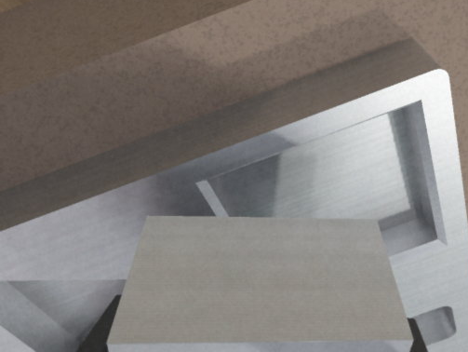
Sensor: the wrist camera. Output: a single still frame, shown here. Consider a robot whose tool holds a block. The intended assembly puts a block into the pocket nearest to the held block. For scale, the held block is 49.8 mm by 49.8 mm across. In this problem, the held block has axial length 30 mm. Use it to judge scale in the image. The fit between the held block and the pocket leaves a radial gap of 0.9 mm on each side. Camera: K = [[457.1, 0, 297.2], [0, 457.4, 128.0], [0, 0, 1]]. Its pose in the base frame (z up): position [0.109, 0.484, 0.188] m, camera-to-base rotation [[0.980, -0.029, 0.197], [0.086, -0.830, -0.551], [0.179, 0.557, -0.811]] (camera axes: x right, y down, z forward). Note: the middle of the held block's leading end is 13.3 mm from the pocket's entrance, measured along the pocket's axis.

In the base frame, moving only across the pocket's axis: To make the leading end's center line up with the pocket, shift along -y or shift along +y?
+y
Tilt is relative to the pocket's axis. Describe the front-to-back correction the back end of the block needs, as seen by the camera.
Leaning away from the camera
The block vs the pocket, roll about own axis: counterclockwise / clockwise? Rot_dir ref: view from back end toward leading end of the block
Clockwise
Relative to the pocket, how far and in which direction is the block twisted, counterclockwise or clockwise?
It's twisted 22° clockwise.
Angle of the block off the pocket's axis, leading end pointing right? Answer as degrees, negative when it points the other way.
6
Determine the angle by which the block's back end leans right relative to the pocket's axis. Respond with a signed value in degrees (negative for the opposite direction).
-6
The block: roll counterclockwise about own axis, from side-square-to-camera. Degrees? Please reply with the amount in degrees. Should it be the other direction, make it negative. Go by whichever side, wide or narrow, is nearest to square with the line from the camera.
-2
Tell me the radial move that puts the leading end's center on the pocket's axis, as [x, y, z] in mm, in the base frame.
[21.7, 10.2, 0.0]
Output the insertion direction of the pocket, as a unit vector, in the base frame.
[0.00, 0.00, -1.00]
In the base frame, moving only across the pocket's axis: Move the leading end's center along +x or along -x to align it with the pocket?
+x
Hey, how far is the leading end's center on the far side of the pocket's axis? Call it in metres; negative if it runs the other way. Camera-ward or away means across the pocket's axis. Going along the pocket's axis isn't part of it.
0.0046
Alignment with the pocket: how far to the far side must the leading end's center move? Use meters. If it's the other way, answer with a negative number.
-0.0046
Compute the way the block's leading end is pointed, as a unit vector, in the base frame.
[0.12, -0.04, -0.99]
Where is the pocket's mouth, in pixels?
(337, 218)
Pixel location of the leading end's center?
(260, 293)
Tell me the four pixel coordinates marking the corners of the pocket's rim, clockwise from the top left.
(207, 185), (414, 109), (440, 244), (278, 302)
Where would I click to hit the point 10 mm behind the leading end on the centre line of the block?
(260, 329)
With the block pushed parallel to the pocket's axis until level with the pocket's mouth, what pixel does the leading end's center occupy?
(254, 251)
